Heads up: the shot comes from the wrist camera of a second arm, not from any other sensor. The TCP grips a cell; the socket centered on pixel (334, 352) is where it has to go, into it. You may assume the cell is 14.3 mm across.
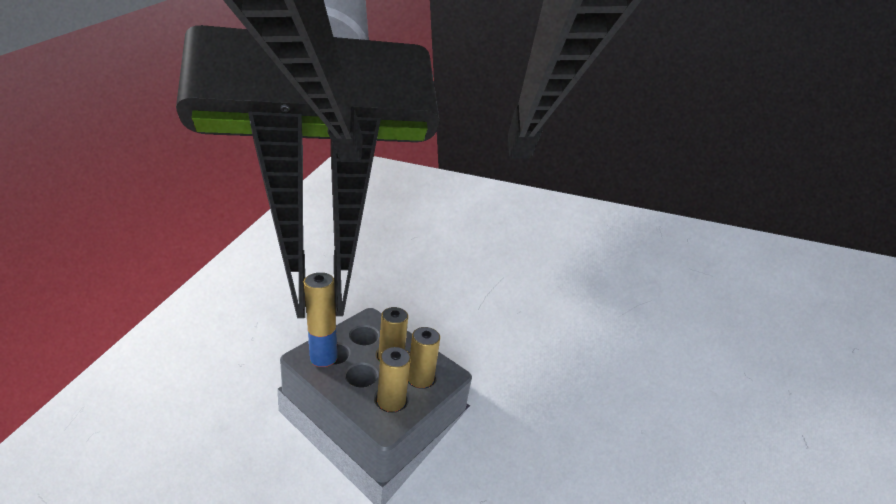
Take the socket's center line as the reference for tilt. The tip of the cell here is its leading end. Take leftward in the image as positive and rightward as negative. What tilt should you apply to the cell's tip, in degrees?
2°
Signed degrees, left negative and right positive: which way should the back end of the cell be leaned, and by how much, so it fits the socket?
+2°
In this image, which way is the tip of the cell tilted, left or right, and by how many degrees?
Right, 2 degrees
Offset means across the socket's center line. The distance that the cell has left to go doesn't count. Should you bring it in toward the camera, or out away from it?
Out away from it
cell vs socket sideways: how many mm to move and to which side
5 mm, right
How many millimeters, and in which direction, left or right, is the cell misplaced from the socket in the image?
5 mm, left
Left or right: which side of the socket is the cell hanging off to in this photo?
left
